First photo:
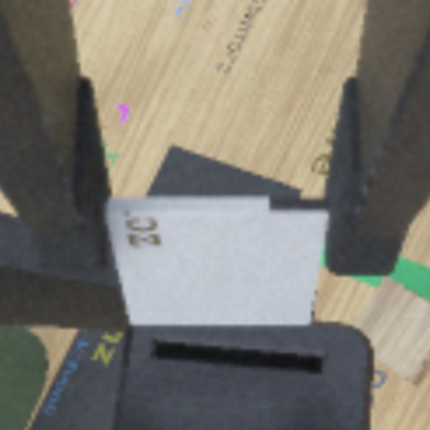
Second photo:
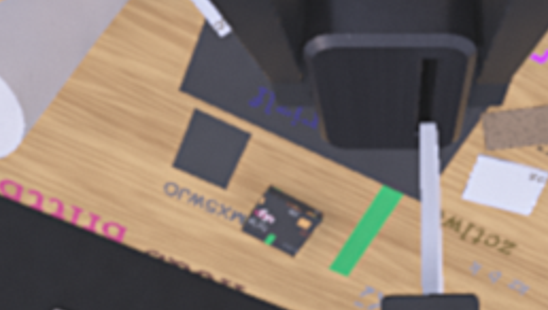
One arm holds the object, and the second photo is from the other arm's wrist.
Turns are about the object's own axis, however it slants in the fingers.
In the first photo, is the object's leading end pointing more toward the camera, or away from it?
Away

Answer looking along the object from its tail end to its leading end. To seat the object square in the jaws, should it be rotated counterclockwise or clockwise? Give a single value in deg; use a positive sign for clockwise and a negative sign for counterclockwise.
0.0
